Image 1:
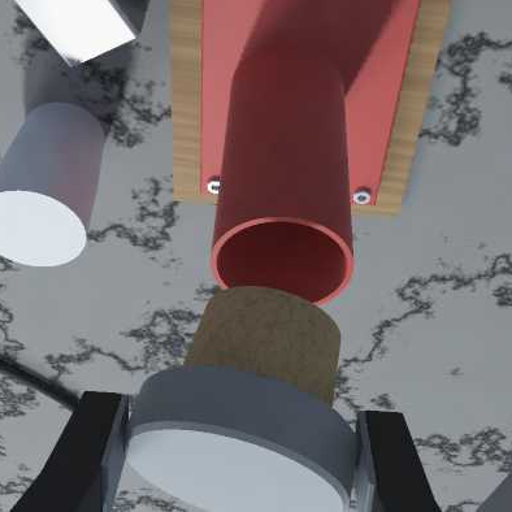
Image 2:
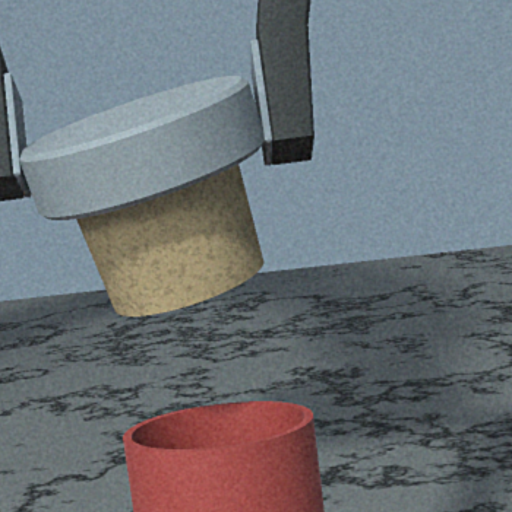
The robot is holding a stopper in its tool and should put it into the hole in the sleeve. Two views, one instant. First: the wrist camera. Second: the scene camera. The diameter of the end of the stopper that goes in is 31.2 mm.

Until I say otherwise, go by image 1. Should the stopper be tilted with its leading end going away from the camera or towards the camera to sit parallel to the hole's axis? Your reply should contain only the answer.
away
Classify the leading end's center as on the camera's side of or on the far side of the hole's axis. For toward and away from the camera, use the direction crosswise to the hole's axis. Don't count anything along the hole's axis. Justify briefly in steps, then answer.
Image 1: leading end at [272, 326], hole at [281, 266]
Image 2: leading end at [188, 284], hole at [217, 425]
Let g be the gap along the axis, d the offset away from image 1's camera, and s the offset to the right in image 1
s ≈ -1.6 mm
In image 1 it looks 12.5 mm out along the axis: 0.76 g + 0.65 d = 12.5
In image 2 it looks 26.8 mm out along the axis: 0.97 g - 0.23 d + 0.01 s = 26.8
Solving: g = 25.2 mm, d = -10.3 mm
Final answer: camera's side
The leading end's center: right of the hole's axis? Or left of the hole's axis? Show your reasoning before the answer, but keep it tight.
Leading end at [272, 326], hole at [281, 266]
Gap along the axis ≈ 25.1 mm
Pushed straight in, it lands at [276, 238]
Its miss has a component of 6.5 px left
Scale that way ≈ 4.17 px/mm
Offset = 6.5 / 4.17 = 1.6 mm
Final answer: left
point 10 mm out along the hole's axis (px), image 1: [280, 299]
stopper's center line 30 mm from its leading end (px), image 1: [236, 463]
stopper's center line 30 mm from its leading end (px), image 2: [137, 132]
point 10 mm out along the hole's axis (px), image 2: [210, 372]
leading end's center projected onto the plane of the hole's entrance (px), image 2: [205, 414]
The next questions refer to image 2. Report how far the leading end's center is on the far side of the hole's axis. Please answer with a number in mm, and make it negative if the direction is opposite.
+10.1
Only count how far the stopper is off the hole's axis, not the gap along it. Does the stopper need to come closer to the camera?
Yes.
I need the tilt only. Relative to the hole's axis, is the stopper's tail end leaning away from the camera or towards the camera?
towards
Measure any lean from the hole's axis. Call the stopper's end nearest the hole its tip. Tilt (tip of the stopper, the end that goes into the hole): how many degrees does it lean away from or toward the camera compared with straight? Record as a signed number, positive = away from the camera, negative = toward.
7°
